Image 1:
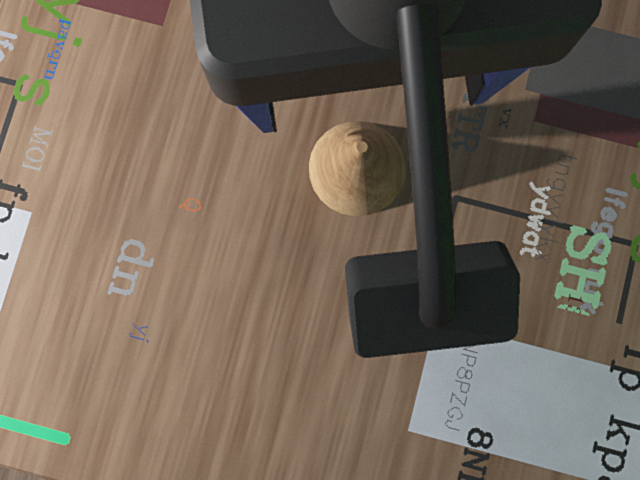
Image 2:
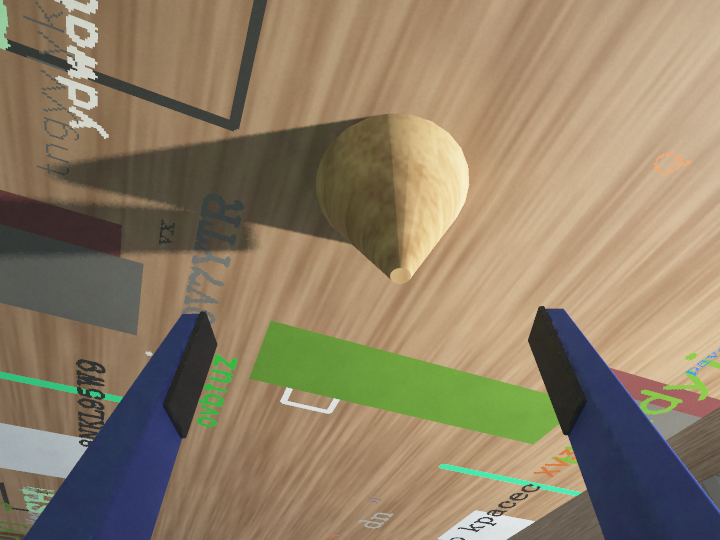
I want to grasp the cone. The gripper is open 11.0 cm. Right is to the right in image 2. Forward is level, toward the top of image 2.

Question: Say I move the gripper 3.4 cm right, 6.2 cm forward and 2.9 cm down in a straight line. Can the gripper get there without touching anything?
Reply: Yes
